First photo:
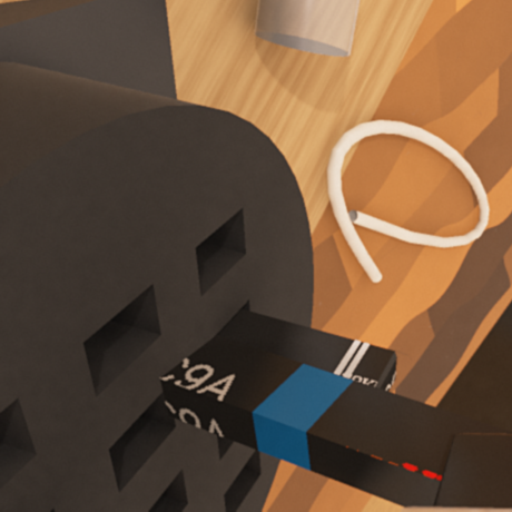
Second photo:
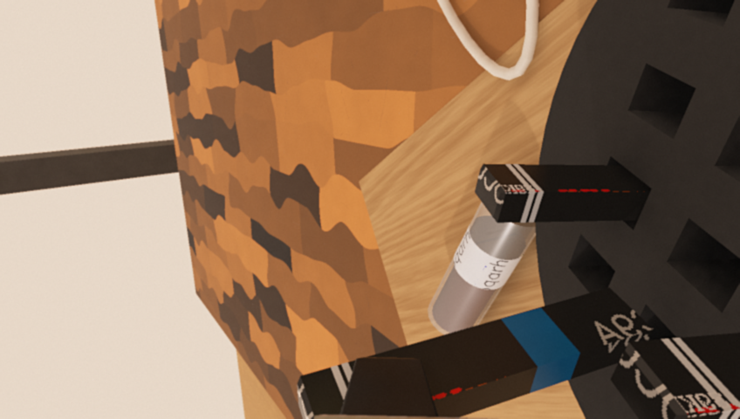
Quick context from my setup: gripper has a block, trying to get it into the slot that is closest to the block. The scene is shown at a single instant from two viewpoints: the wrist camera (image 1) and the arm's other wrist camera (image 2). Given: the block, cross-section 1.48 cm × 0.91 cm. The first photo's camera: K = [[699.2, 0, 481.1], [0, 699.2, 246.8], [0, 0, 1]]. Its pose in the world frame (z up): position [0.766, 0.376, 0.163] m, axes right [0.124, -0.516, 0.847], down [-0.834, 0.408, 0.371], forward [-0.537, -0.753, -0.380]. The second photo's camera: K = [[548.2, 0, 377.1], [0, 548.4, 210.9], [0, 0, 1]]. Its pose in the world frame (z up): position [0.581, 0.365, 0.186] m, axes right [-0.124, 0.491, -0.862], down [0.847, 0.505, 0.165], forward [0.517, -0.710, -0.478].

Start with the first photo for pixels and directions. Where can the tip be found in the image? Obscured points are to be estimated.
(189, 372)

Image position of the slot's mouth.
(125, 338)

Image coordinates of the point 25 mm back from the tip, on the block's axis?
(296, 411)

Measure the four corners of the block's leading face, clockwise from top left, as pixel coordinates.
(160, 377), (210, 340), (215, 368), (167, 407)

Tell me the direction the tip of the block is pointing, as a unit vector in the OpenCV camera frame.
[-0.92, -0.22, 0.33]

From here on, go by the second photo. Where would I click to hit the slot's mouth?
(659, 348)

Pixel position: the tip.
(627, 319)

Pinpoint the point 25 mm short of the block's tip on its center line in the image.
(543, 346)

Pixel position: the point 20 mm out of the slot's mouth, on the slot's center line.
(590, 354)

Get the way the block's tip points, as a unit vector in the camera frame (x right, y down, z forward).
[0.93, -0.18, 0.32]

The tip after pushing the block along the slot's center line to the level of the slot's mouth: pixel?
(663, 317)

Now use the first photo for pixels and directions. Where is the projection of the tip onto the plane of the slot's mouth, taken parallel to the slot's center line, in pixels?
(141, 359)

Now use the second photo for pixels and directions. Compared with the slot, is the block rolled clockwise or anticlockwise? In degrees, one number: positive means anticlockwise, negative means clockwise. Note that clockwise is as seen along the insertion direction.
-2

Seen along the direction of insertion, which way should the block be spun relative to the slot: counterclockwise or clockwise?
It should be spun counterclockwise.

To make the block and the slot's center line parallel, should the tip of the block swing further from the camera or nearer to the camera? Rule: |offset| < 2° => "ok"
ok

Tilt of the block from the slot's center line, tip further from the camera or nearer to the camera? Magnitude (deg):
further, 1°

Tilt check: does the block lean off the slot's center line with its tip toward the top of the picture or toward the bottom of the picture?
up

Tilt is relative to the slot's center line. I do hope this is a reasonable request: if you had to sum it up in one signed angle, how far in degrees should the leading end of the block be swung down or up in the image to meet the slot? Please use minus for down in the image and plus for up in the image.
-11°

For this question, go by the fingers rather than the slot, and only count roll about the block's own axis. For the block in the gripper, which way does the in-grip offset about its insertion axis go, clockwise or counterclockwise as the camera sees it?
clockwise

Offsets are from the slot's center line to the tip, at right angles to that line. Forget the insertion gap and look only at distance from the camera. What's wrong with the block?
Too close to the camera.

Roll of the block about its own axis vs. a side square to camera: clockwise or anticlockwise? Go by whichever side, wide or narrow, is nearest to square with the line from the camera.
anticlockwise
